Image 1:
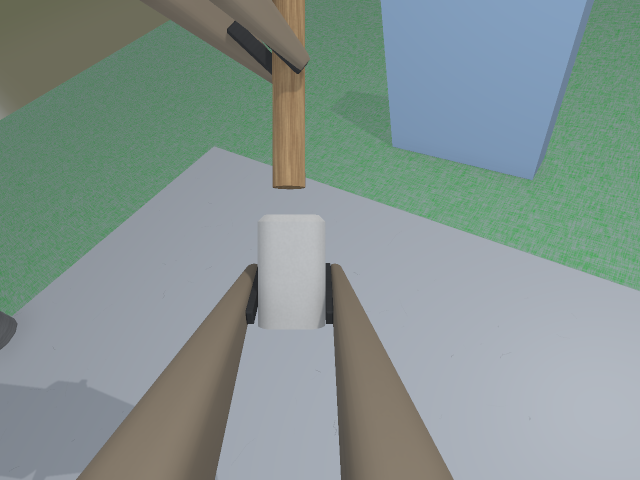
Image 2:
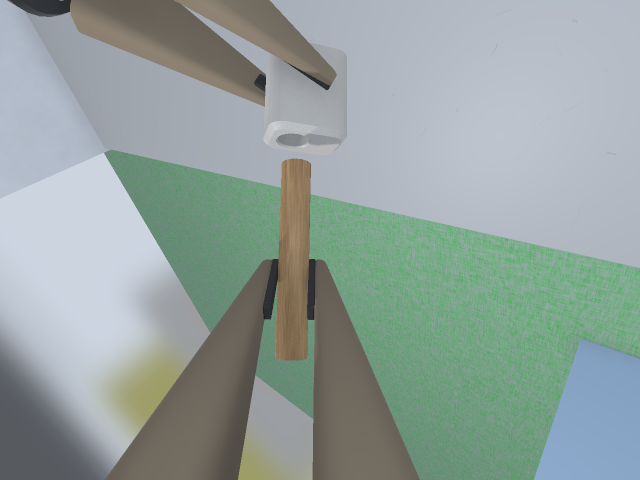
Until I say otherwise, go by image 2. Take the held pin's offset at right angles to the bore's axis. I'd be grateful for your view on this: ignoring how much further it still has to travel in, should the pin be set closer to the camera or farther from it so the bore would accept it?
farther
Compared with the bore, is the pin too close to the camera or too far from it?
Too close
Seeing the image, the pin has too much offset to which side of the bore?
The right
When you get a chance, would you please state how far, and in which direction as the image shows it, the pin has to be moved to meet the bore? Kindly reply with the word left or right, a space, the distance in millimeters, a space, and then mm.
left 1.6 mm
